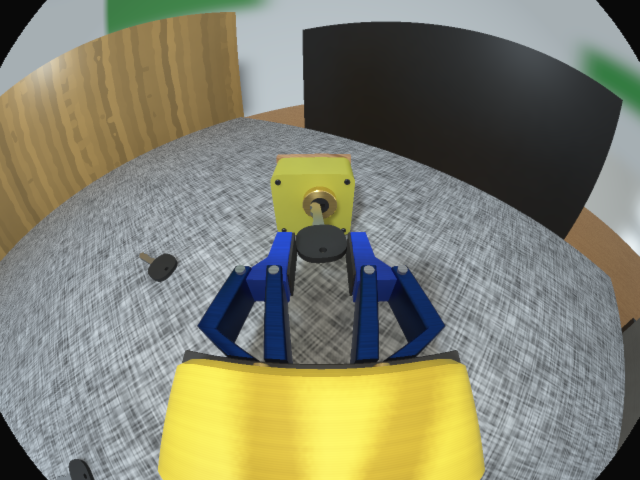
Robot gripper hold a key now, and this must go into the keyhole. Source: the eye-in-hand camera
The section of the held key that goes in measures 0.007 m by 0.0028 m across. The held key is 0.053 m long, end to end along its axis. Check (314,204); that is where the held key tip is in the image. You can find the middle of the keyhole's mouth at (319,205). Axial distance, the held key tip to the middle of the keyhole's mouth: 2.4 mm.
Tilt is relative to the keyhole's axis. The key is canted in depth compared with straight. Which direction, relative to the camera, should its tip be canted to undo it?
Toward the camera

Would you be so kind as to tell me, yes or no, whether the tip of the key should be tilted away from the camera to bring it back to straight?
No

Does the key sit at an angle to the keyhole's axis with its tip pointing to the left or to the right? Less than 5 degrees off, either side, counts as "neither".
Left

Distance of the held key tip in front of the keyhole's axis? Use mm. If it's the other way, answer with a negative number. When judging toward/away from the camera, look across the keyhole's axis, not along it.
+2.8

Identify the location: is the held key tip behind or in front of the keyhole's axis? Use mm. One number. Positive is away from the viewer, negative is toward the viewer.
-2.8

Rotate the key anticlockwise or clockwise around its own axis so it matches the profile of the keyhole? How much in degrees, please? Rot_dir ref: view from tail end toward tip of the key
Hard to tell from this view: somewhere between 13 degrees clockwise and 15 degrees anticlockwise. A closer look or another angle would help.

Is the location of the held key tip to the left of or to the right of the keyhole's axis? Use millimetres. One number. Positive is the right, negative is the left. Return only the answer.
-3.7
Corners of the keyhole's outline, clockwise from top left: (314,203), (325,203), (325,207), (314,207)
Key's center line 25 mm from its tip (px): (318,226)
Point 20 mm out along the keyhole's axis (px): (319,223)
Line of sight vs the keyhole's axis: 34 degrees
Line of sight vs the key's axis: 32 degrees
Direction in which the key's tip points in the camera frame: [-0.12, -0.64, 0.76]
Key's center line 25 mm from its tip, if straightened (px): (313,227)
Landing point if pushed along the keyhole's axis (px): (314,202)
